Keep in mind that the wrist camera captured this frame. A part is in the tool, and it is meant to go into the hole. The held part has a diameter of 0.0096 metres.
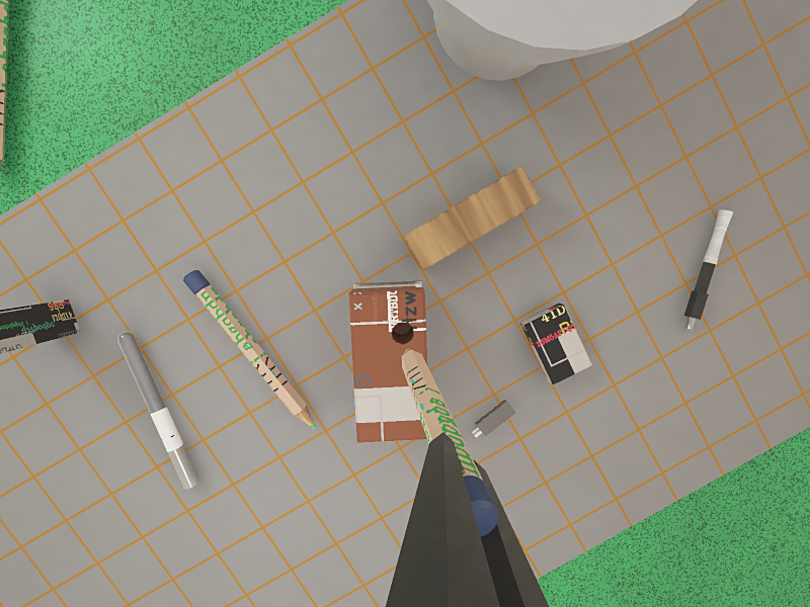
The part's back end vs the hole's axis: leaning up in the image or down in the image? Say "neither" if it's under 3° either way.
Down
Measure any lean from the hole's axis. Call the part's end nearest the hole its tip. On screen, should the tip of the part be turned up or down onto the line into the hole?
down
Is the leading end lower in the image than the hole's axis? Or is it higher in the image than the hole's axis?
Lower
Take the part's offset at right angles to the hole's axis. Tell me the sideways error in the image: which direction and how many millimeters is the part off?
Right, 1.7 mm
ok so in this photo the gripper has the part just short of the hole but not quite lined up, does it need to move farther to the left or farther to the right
farther to the left
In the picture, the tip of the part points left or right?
left
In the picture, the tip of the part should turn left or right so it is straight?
right
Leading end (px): [407, 349]
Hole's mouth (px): [402, 333]
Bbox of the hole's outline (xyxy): [391, 322, 413, 344]
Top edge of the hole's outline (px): [402, 322]
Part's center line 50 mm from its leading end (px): [429, 401]
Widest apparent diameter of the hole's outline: 22 px
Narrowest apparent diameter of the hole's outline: 22 px
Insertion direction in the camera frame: [-0.03, -0.11, 0.99]
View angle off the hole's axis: 10°
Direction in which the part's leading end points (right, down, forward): [-0.14, -0.25, 0.96]
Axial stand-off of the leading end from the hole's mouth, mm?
Unclear when looking along the axis: roughly 0 to 19 mm. A look from the side would settle it.
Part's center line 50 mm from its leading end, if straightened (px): [412, 381]
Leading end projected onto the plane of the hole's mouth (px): [406, 345]
